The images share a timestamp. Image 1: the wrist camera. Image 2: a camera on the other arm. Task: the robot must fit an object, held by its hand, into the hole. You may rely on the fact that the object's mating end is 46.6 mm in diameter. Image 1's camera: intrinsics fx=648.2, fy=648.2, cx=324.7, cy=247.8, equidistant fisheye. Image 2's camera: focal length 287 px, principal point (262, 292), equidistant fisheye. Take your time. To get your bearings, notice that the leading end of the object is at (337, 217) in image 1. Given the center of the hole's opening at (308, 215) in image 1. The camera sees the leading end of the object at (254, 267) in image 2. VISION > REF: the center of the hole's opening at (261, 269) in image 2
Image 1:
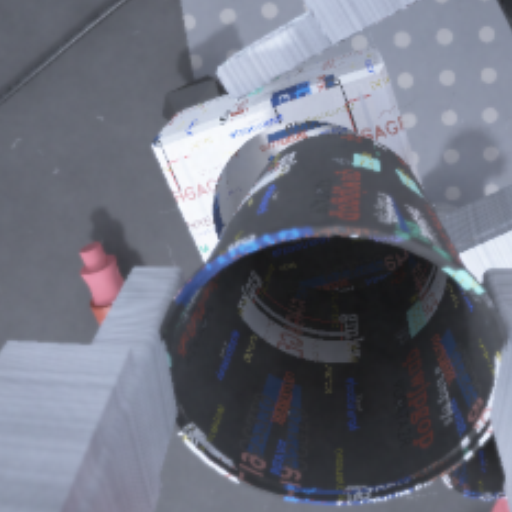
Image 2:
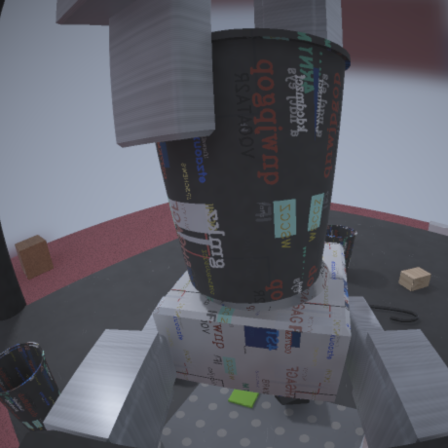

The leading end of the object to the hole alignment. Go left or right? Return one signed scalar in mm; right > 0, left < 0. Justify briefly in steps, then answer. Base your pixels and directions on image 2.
Leading end at (254, 267), hole at (261, 269)
Gap along the axis ≈ 5.2 mm
Pushed straight in, it lands at (255, 279)
Its miss has a component of 6.7 px left
Scale that way ≈ 2.65 px/mm
Offset = 6.7 / 2.65 = 2.5 mm
Answer: 2.5
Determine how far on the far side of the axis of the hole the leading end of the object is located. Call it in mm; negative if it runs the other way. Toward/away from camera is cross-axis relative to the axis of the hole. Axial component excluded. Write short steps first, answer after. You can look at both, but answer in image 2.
Image 2: leading end at (254, 267), hole at (261, 269)
Image 1: leading end at (337, 217), hole at (308, 215)
Let g be the gap along the axis, d the offset away from image 2's camera, and s the offset to the right in image 2
s ≈ -2.5 mm
In image 2 it looks 1.0 mm out along the axis: 0.88 g + 0.48 d + 0.01 s = 1.0
In image 1 it looks 7.5 mm across the axis (right is positive): -0.8 d - 0.6 s = 7.5
Solving: g = 5.3 mm, d = -7.5 mm
Answer: -7.5
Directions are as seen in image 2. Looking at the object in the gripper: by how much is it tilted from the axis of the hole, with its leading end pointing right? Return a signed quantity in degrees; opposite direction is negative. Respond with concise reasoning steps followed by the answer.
Leading end at (254, 267)
50 mm back along its center line: (246, 121)
If it were straight, that would be at (249, 121)
The difference has a component of 3.0 px left
At about 3.34 px/mm, that's 3.0 / 3.34 = 0.9 mm
Its back end leans asin(0.9 / 50) = 1° that way, so its leading end points right
Answer: 1
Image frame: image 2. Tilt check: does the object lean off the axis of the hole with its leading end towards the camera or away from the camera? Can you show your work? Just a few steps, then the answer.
If it were straight, the object would be seen about 62° from end-on
It's seen about 64° from end-on
Its back end leans 64 - 62 = 2° away from the camera, so its leading end points towards the camera
Answer: towards
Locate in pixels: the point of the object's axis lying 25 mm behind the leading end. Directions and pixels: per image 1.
(336, 263)
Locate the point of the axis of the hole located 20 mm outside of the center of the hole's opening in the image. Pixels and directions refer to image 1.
(306, 247)
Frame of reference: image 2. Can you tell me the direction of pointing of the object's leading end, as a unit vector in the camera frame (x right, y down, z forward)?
[0.04, 0.85, 0.52]
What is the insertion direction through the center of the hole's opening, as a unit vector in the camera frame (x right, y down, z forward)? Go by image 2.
[0.02, 0.84, 0.55]
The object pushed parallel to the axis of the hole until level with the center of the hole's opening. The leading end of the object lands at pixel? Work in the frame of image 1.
(337, 209)
